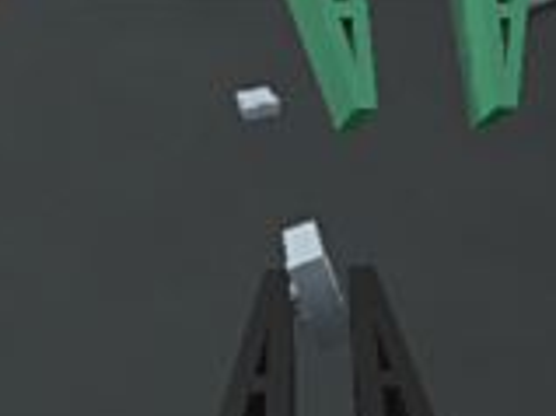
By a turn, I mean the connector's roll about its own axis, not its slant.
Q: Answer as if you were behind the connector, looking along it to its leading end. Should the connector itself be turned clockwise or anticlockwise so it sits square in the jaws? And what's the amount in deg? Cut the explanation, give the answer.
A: 17.4° clockwise
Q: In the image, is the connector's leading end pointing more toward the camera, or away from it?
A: away
